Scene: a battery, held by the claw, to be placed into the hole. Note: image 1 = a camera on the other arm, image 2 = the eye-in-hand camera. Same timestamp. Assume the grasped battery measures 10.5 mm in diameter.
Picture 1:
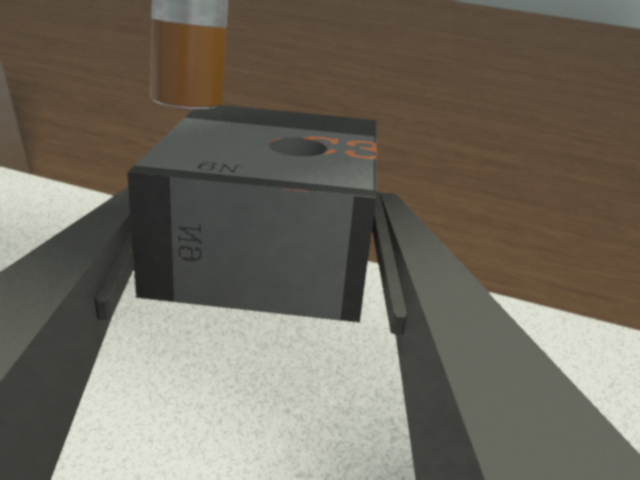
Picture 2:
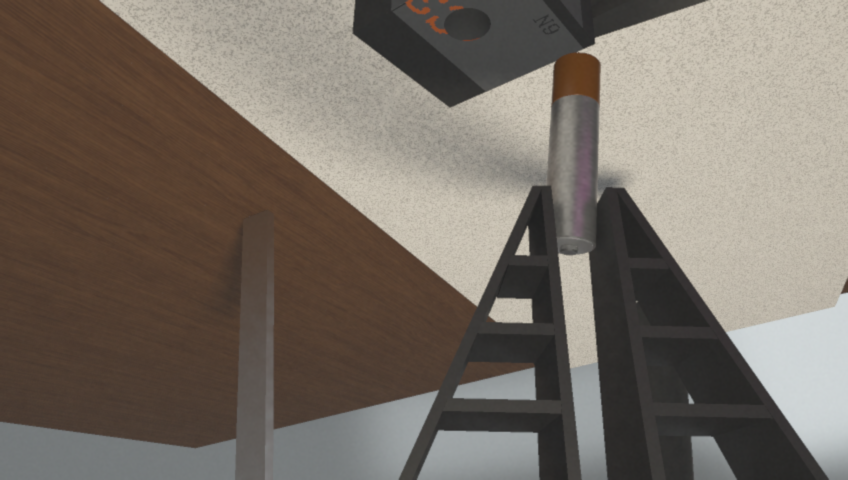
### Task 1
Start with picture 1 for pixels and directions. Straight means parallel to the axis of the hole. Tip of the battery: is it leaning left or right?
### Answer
Left.
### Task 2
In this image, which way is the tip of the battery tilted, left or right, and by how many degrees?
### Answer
Left, 3 degrees
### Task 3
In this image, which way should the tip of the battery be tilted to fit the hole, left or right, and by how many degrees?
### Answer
Right, 3 degrees
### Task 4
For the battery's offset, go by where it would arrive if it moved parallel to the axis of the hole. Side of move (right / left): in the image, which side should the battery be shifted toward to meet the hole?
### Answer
Right
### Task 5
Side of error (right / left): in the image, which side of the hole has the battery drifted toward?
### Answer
Left
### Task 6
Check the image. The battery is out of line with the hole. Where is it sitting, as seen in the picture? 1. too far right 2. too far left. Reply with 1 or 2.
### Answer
2
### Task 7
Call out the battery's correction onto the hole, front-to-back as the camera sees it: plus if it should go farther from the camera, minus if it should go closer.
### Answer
+16.5 mm
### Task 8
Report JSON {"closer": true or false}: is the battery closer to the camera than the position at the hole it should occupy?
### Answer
{"closer": true}
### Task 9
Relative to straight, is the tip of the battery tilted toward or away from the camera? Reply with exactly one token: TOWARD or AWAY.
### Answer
TOWARD
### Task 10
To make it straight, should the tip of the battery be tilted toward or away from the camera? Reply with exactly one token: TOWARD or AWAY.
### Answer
AWAY
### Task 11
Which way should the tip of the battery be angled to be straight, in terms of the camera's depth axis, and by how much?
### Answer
Away from the camera, 5°
